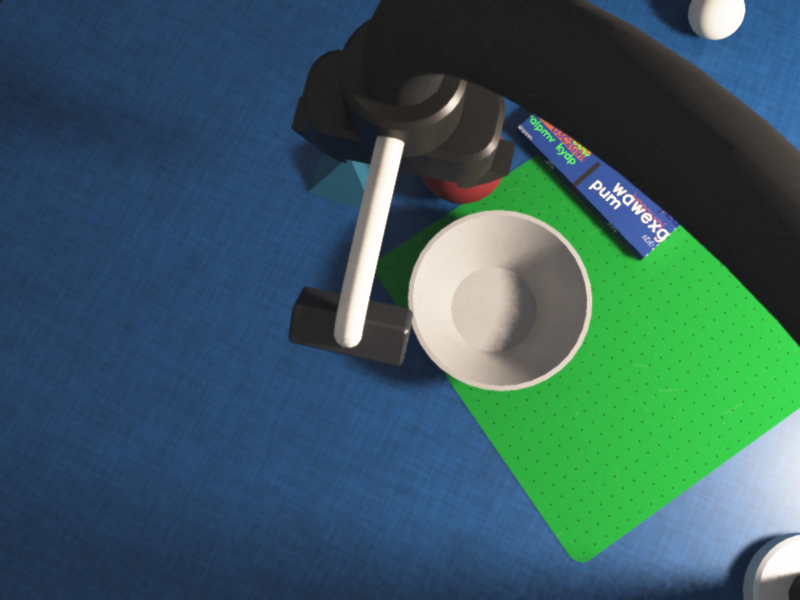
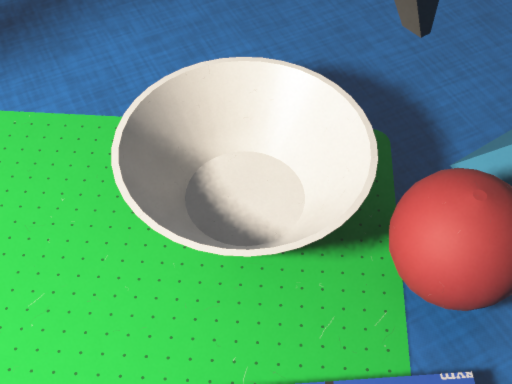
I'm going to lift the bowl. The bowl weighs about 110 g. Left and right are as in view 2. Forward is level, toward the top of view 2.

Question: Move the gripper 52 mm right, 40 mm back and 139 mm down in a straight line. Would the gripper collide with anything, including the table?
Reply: Yes
